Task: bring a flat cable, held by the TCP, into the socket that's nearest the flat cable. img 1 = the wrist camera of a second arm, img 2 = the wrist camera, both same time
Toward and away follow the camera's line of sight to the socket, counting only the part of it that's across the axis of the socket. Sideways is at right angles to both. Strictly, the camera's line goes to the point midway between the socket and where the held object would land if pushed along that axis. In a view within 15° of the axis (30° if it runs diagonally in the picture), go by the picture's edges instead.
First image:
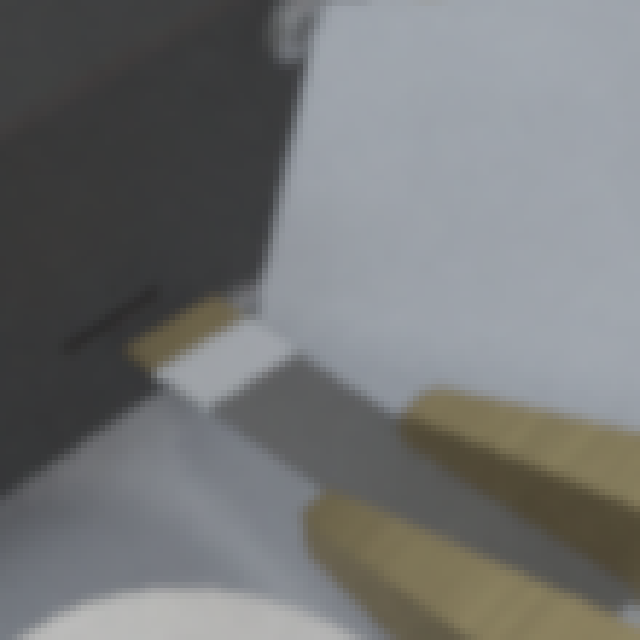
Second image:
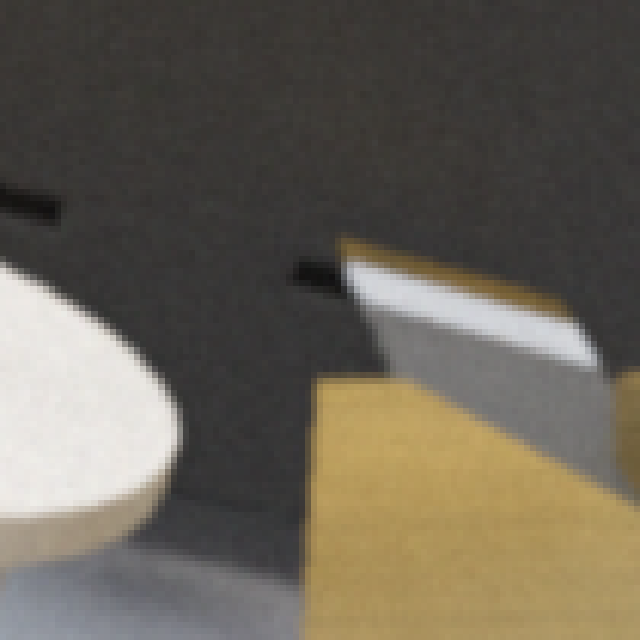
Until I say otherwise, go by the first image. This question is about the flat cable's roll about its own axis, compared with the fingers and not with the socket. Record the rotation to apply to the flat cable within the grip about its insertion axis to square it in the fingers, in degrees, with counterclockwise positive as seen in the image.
+18°
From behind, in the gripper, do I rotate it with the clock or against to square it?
against
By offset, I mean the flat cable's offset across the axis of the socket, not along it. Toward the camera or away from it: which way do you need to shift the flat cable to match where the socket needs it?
Away
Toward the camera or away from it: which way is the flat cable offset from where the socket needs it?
Toward
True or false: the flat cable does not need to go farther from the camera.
False
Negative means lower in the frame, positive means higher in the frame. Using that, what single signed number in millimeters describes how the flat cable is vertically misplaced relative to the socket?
+2 mm
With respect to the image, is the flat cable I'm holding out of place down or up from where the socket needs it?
up
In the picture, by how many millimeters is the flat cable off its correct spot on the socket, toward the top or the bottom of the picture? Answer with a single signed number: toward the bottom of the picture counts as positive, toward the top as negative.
-2 mm
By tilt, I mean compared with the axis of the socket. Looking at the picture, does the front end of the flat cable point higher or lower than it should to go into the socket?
higher
